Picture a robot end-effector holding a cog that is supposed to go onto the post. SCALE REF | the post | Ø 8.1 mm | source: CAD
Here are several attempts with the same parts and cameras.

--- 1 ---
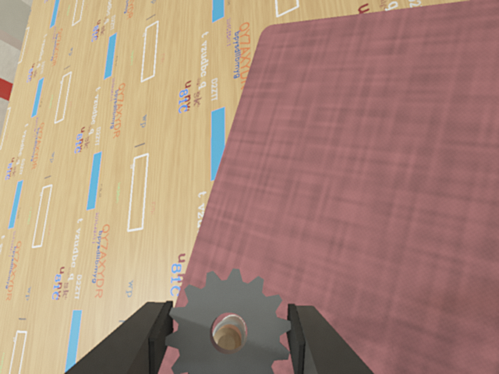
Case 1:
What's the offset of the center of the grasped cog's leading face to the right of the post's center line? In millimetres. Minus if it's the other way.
+1

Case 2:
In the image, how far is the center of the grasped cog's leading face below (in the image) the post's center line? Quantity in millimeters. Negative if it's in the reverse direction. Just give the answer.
-4
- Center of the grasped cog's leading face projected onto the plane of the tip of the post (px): (231, 327)
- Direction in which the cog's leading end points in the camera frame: [-0.01, 0.34, 0.94]

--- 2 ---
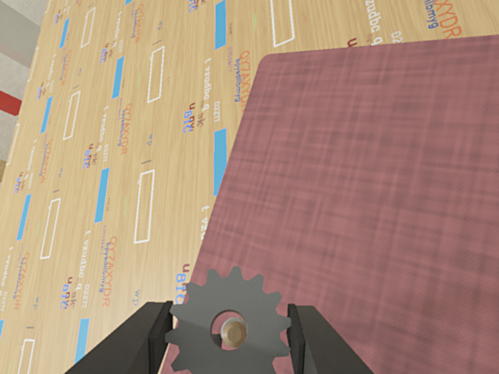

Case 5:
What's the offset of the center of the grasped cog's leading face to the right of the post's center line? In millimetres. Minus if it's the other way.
-1

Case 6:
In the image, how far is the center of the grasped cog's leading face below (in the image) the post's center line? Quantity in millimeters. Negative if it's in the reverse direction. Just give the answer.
-2
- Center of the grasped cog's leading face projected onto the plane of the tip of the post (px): (232, 327)
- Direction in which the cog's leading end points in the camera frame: [-0.04, 0.43, 0.90]

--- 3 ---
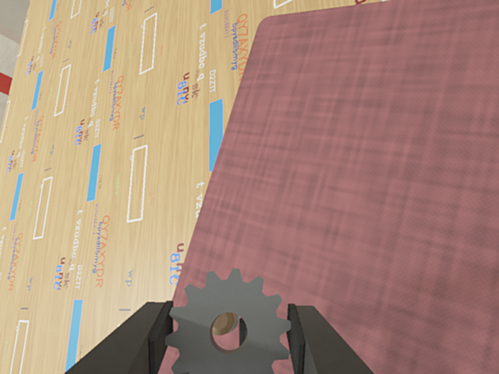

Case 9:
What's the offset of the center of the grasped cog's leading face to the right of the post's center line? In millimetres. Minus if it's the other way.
+3

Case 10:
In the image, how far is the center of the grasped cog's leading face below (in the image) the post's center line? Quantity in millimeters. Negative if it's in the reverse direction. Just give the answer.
+1
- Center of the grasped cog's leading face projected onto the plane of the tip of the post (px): (231, 326)
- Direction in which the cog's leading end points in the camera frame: [-0.01, 0.35, 0.94]

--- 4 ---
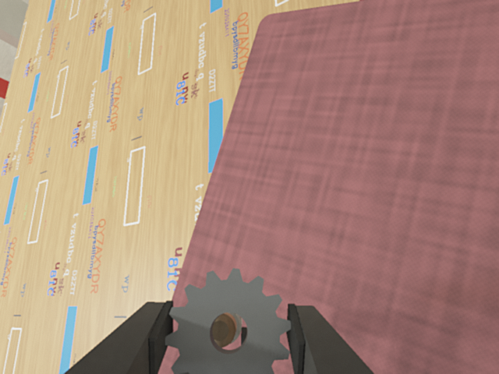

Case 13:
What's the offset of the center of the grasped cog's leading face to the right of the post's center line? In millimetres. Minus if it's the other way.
+3

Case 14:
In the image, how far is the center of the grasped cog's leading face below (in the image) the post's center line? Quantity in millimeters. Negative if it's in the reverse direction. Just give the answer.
0
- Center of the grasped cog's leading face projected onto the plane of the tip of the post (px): (230, 329)
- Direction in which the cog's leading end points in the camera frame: [-0.01, 0.35, 0.94]

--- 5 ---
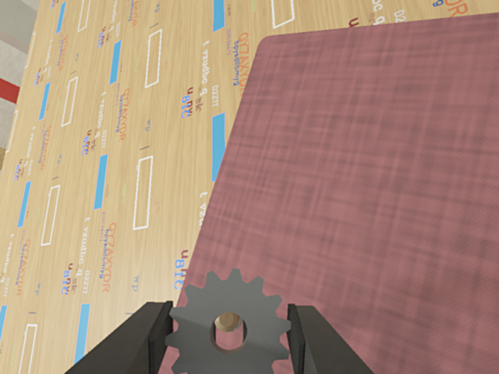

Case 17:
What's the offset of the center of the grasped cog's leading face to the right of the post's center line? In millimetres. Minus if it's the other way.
+2

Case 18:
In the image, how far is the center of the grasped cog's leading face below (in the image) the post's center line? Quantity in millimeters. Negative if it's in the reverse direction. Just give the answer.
+1
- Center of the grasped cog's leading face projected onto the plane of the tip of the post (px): (233, 323)
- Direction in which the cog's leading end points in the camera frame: [-0.01, 0.35, 0.94]
